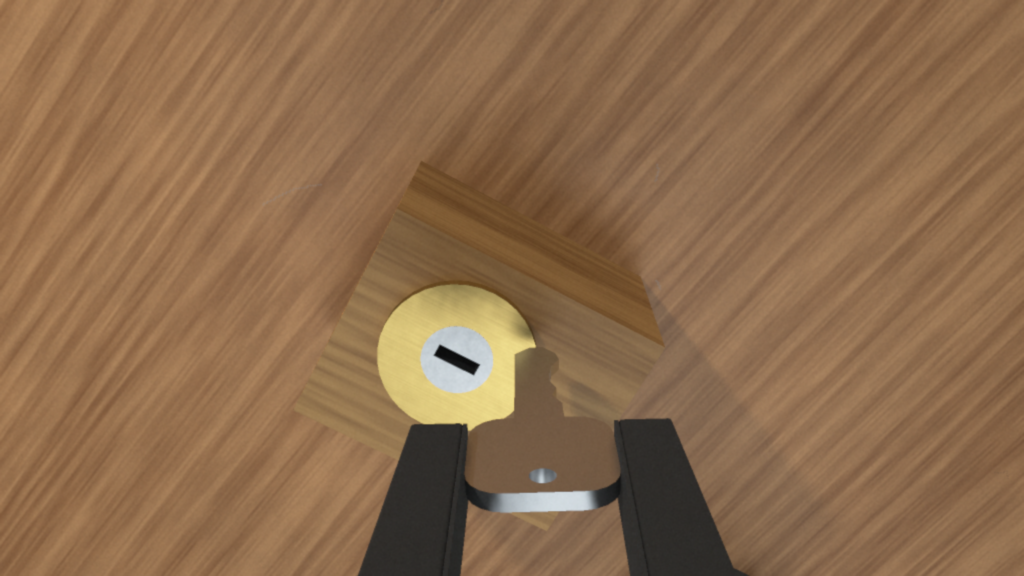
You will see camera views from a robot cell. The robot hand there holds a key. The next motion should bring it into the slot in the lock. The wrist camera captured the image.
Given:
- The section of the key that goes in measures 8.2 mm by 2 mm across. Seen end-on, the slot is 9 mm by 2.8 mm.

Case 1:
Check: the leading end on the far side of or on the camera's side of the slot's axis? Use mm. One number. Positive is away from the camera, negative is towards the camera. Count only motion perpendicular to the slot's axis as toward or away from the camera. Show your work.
Leading end at [536, 352], slot at [456, 359]
Gap along the axis ≈ 4.4 mm
Pushed straight in, it lands at [536, 343]
Its miss has a component of 22.9 px towards the camera
Scale that way ≈ 4.73 px/mm
Offset = 22.9 / 4.73 = 4.8 mm
=> -4.8
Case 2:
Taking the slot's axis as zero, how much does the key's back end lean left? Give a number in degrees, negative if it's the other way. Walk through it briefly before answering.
Leading end at [536, 352]
50 mm back along its center line: [543, 494]
If it were straight, that would be at [539, 492]
The difference has a component of 4.5 px right
At about 7.1 px/mm, that's 4.5 / 7.1 = 0.6 mm
Its back end leans asin(0.6 / 50) = 1° that way, so its leading end points left
=> -1
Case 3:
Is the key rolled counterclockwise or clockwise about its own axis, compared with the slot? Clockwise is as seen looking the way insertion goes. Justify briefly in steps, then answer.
Across its leading end, its midline runs from [529, 352] to [542, 351]
Matched to the slot, that would run from [530, 349] to [541, 354]
So it's rolled about 30° counterclockwise
=> counterclockwise
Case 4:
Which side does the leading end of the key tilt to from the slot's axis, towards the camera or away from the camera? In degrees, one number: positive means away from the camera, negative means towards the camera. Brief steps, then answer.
If it were straight, the key would be seen about 23° from end-on
It's seen about 24° from end-on
Its back end leans 24 - 23 = 1° away from the camera, so its leading end points towards the camera
=> -1
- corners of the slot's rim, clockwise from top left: [439, 344], [480, 364], [473, 375], [433, 355]
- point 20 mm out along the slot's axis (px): [449, 405]
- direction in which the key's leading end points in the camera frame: [0.00, -0.34, 0.94]
